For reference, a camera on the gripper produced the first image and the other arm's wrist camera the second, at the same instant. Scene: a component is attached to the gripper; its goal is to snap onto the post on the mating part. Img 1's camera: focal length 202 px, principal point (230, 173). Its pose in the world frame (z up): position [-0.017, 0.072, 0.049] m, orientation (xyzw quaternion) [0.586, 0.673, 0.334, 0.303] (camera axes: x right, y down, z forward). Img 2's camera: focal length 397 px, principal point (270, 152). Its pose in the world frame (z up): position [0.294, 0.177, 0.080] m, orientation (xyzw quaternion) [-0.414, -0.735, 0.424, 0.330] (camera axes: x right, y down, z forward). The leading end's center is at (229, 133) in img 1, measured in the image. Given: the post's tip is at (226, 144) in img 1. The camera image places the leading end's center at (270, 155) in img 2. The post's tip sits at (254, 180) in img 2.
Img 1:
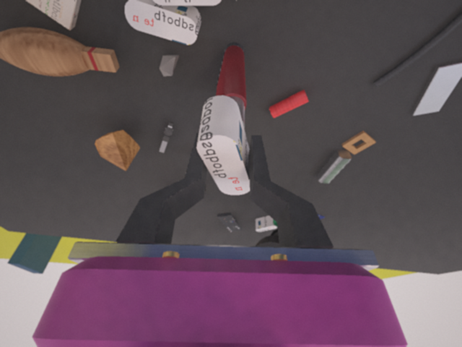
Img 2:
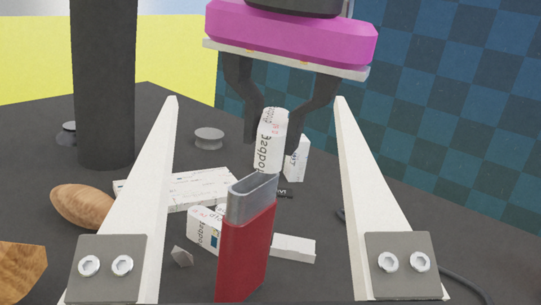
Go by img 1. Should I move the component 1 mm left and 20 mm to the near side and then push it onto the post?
No. That move goes the wrong way. Swing the component's tail end 2.4 degrees to the near side, pivoting on its leading end. Twist it 28.8 degrees clockwise, as seen from its tail end. Shift the component 1 mm left and 20 mm to the far side. Then guide it straight on.
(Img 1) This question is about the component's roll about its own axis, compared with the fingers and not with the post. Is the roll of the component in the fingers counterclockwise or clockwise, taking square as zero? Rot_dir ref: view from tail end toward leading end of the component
Counterclockwise
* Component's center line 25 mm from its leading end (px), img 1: (227, 169)
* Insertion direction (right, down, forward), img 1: [0.02, -0.80, 0.59]
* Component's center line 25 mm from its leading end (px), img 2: (274, 122)
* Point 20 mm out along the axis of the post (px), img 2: (258, 153)
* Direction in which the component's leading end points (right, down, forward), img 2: [-0.11, 0.88, 0.46]
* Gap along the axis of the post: 11 mm
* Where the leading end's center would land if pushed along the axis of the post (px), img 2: (267, 169)
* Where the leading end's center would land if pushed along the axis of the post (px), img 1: (229, 121)
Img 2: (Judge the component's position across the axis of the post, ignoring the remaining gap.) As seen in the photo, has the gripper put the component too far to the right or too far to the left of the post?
It has put it too far to the right.
